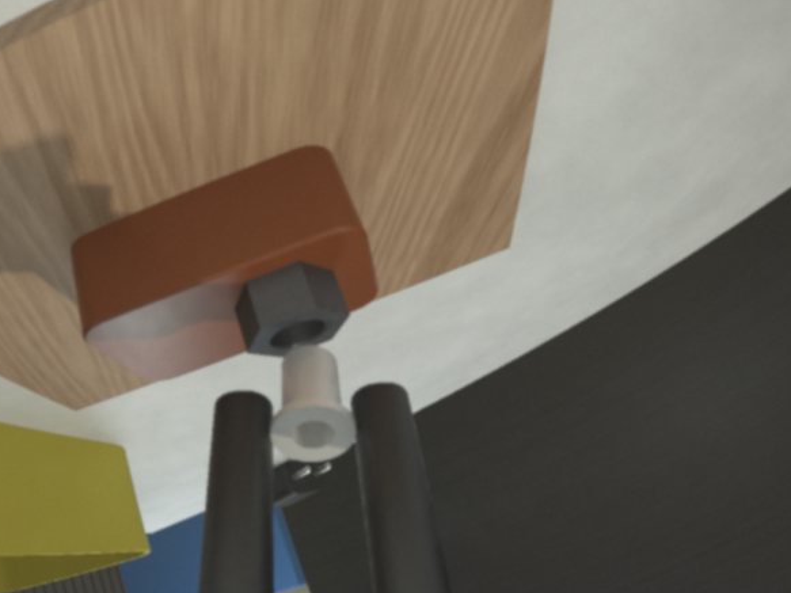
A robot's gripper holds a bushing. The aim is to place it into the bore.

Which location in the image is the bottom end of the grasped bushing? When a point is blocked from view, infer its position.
(309, 366)
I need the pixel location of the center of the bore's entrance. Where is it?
(298, 334)
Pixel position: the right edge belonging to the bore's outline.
(325, 325)
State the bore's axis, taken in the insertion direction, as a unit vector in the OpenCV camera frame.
[-0.32, -0.83, 0.46]
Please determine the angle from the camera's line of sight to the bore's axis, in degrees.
68.3 degrees
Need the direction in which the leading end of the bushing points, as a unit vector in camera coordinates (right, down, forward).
[-0.06, -0.54, 0.84]
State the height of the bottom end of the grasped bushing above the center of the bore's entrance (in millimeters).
7.0 mm
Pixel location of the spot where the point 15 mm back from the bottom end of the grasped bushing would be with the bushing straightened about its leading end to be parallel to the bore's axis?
(332, 434)
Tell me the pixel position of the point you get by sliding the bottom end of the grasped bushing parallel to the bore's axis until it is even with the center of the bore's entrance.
(298, 336)
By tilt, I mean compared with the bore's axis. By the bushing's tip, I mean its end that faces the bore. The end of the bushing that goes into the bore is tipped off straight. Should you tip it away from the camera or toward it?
toward
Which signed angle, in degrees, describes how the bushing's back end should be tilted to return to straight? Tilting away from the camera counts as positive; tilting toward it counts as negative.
+30.0°
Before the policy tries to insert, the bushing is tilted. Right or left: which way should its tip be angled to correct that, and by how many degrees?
Left, 10.4 degrees
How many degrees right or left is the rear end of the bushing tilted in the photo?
10.4° left.
